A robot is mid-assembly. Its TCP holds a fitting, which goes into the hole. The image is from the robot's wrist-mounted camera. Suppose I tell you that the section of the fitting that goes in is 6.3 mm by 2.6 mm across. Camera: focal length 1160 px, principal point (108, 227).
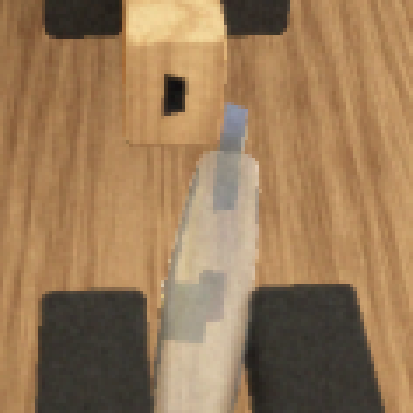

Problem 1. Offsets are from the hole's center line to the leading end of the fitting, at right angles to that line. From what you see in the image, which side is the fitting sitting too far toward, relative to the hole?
The right

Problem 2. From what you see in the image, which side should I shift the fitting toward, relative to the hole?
The left

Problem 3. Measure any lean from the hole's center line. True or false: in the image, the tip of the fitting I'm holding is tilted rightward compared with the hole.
True

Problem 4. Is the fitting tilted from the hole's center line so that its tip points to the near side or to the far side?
near side
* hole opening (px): (174, 95)
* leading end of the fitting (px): (236, 121)
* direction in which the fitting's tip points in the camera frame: [0.18, -0.74, 0.65]
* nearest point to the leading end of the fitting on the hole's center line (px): (177, 122)
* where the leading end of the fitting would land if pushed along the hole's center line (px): (232, 93)
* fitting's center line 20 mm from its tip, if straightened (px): (253, 230)
